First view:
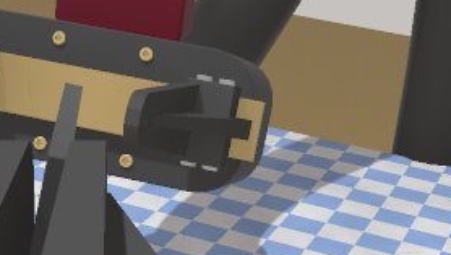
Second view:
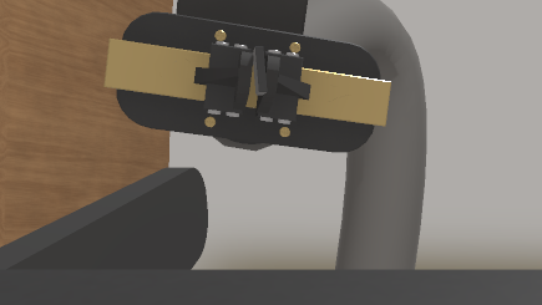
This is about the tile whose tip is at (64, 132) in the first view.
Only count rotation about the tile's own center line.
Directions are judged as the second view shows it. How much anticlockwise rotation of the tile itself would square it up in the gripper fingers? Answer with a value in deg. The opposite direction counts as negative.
-12
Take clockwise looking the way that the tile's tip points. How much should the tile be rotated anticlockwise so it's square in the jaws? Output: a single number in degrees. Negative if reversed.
12
